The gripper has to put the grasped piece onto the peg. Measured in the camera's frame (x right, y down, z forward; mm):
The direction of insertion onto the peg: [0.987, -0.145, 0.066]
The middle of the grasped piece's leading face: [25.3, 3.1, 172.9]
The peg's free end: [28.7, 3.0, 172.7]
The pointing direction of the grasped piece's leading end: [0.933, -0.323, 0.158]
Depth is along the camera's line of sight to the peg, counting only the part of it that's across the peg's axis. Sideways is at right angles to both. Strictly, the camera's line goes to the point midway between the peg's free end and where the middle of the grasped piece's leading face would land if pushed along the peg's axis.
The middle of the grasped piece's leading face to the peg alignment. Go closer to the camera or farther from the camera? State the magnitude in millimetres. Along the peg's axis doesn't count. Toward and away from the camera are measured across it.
0.4 mm closer
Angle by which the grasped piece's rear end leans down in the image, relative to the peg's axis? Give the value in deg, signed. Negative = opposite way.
10.8
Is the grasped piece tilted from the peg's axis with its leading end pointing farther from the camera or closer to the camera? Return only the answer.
Farther
